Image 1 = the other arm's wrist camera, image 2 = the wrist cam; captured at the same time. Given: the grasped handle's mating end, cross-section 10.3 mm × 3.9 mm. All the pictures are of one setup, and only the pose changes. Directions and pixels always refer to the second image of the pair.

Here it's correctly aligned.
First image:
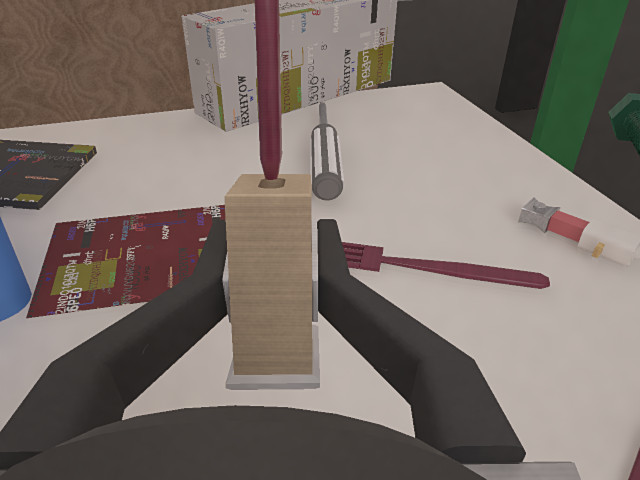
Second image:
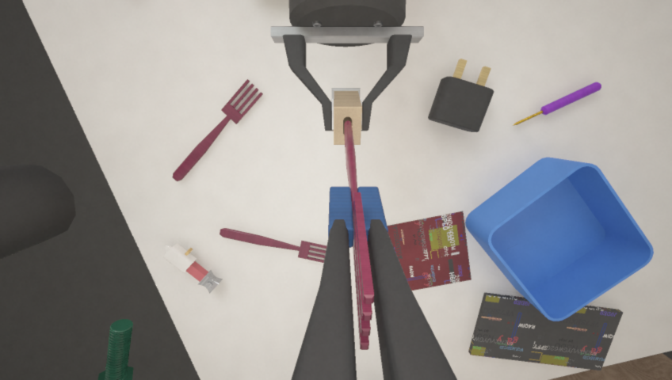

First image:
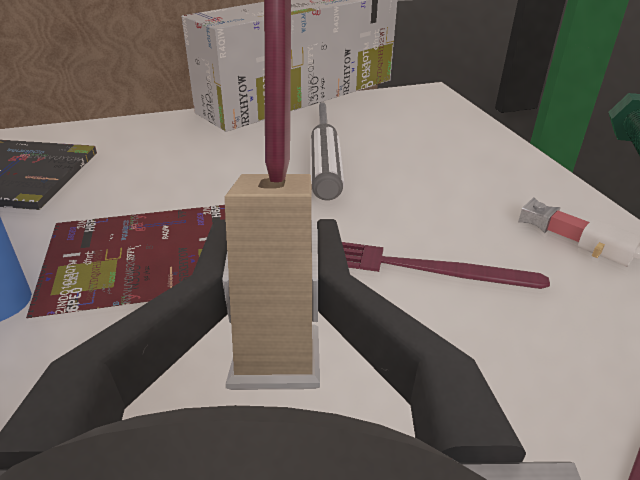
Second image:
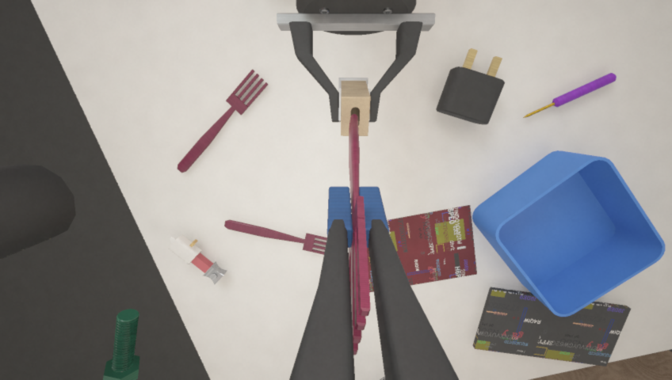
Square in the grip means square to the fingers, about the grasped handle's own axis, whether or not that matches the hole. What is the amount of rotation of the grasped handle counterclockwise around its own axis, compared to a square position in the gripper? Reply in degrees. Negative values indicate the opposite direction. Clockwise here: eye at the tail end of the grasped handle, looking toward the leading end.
-6.4
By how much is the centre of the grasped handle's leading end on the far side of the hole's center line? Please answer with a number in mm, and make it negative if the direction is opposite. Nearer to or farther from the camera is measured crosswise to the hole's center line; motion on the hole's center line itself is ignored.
1.4
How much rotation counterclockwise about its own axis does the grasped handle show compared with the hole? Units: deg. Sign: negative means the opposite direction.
-6.5
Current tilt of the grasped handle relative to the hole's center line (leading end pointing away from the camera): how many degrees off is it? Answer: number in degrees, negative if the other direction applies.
-1.9
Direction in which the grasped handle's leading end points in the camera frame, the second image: [0.04, -0.58, 0.82]

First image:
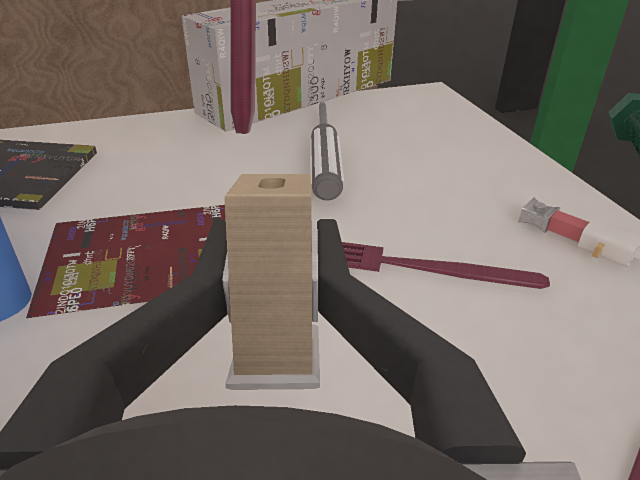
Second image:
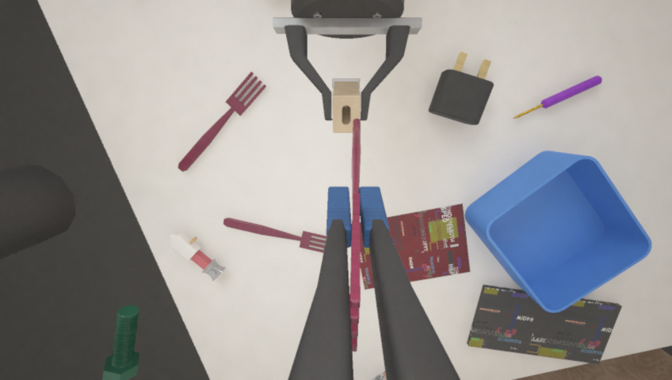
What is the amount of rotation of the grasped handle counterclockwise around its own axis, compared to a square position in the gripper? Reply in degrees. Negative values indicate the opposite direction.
0.0
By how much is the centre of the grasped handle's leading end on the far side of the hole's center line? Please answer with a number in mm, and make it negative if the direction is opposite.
2.8
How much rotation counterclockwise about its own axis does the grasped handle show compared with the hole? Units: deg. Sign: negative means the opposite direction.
0.0
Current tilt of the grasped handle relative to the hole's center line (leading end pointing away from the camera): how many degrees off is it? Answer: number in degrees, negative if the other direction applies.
-0.7
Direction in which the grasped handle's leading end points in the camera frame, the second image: [0.06, -0.54, 0.84]

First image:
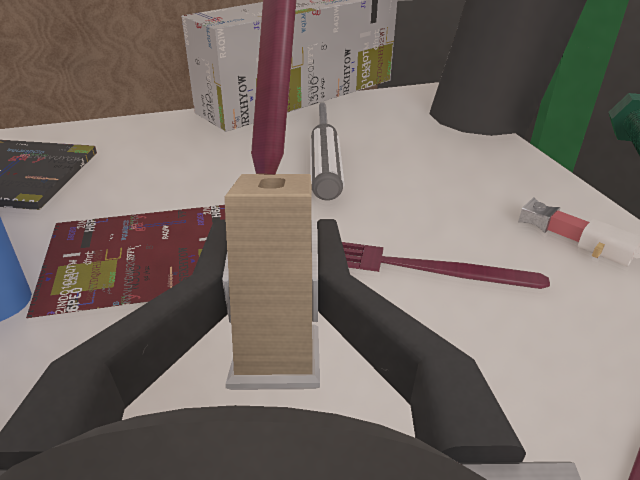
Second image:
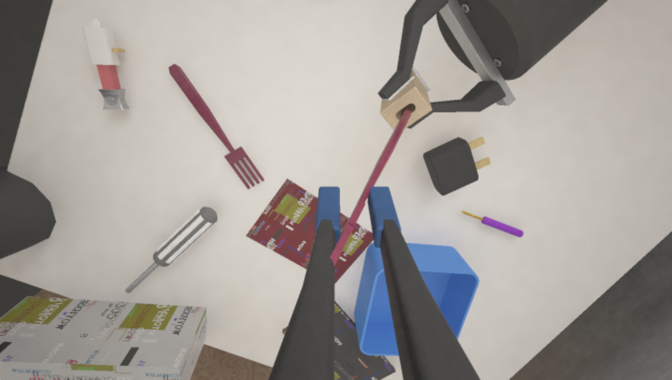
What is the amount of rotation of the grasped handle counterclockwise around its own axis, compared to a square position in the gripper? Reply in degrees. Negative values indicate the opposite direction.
-19.7
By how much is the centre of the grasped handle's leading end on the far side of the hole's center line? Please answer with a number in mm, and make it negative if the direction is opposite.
1.4
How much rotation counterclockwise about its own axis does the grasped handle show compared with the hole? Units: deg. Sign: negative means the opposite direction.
27.0
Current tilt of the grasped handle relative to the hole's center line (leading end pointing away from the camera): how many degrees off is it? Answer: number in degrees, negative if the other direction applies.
-1.9
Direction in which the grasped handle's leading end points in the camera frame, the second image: [0.38, -0.59, 0.71]

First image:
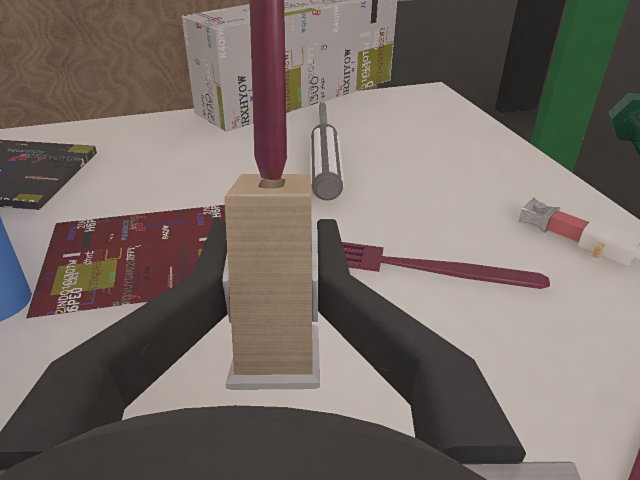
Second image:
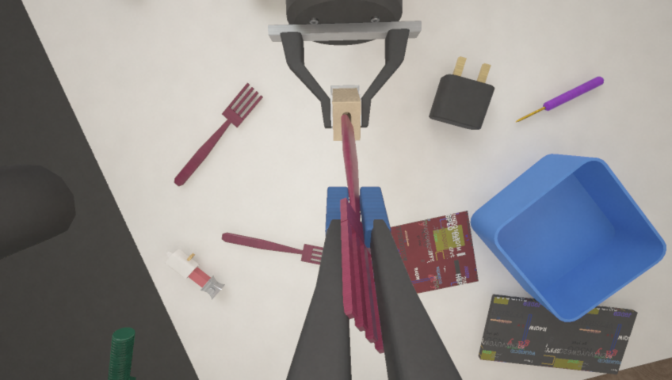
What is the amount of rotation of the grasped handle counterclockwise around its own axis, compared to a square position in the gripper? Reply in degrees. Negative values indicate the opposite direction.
27.5
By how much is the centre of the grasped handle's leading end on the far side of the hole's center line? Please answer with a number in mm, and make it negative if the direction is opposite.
-1.4
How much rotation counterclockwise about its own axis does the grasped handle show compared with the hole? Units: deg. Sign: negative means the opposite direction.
26.1
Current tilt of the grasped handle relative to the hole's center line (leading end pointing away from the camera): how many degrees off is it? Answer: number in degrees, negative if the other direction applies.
-5.3
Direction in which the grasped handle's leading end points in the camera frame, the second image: [-0.01, -0.58, 0.82]

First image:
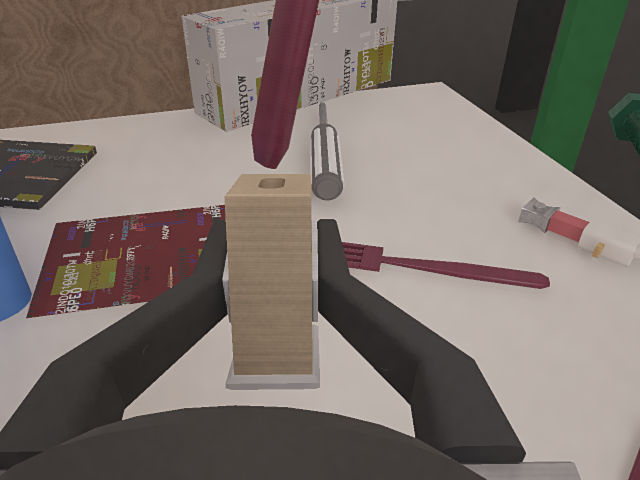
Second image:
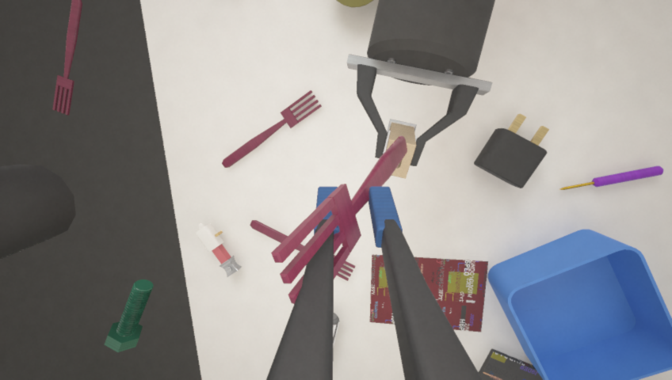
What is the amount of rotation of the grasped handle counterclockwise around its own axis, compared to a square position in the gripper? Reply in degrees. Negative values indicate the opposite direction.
17.7
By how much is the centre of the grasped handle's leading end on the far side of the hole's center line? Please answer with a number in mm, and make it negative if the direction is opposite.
-12.2
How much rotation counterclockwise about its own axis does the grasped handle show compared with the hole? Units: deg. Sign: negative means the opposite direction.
27.9
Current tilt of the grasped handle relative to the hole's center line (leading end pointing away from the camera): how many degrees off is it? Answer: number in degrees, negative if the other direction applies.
4.4
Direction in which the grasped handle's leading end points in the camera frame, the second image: [0.40, -0.39, 0.83]
